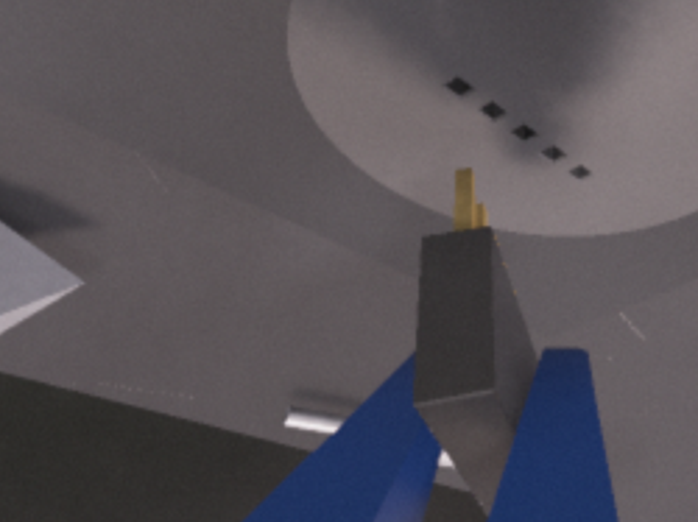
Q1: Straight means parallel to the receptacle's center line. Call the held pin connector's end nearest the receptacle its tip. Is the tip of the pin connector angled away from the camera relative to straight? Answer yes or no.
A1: yes
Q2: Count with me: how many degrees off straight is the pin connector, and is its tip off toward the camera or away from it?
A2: 7 degrees, away from the camera.
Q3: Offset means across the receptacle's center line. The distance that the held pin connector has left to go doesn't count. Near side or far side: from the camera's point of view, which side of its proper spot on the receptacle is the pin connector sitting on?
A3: Near side
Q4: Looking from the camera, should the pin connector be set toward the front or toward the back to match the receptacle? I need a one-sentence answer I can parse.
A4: It should be set toward the back.
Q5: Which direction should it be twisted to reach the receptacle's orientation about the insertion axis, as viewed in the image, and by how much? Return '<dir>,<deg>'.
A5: counterclockwise,35
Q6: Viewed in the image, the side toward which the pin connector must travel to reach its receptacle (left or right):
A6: Right
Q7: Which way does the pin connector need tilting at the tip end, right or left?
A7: Right
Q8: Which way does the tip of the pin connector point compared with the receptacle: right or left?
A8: Left
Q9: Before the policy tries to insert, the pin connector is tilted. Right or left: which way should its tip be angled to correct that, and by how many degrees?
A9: Right, 6 degrees
